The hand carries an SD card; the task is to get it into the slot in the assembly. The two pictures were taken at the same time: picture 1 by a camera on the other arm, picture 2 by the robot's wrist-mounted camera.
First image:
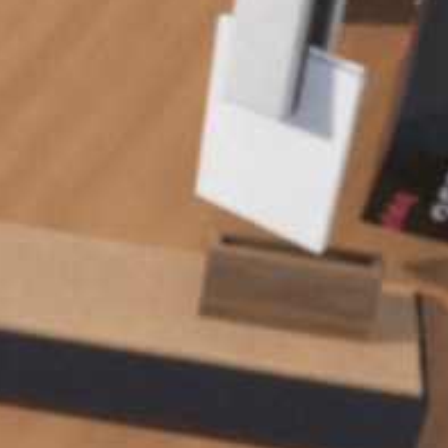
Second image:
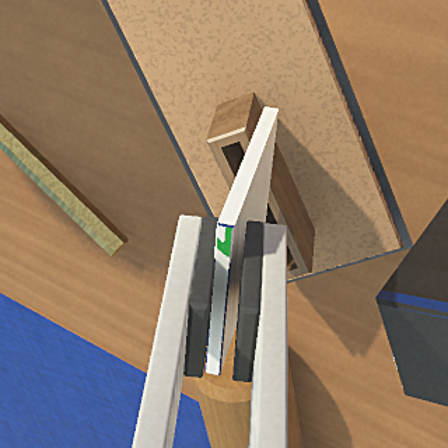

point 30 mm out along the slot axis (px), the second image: (240, 326)
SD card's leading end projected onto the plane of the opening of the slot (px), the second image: (265, 168)

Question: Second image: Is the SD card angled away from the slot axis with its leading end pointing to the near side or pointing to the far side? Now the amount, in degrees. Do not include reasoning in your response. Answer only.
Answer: near side, 3°
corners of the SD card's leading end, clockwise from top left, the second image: (265, 106), (278, 108), (263, 240), (250, 237)
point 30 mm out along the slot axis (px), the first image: (333, 78)
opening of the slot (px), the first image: (296, 250)
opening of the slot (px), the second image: (260, 209)
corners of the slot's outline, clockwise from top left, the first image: (221, 233), (373, 257), (373, 268), (220, 243)
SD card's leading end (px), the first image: (259, 220)
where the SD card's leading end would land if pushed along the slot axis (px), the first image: (257, 232)

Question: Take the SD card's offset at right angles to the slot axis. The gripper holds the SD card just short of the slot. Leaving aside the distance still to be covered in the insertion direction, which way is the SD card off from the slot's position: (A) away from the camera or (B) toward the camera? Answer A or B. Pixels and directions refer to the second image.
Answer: B

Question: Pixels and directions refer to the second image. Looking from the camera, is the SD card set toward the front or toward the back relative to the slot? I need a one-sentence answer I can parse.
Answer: It is set toward the front.
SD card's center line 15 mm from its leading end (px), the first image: (273, 142)
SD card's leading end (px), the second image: (264, 175)

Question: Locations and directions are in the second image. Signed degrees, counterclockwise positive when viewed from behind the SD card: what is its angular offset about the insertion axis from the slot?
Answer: -28

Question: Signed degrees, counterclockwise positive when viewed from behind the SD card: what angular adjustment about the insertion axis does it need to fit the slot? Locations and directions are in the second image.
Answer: +28

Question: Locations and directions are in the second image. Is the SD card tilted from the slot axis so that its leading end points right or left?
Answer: right

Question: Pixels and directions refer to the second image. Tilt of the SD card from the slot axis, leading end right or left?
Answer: right
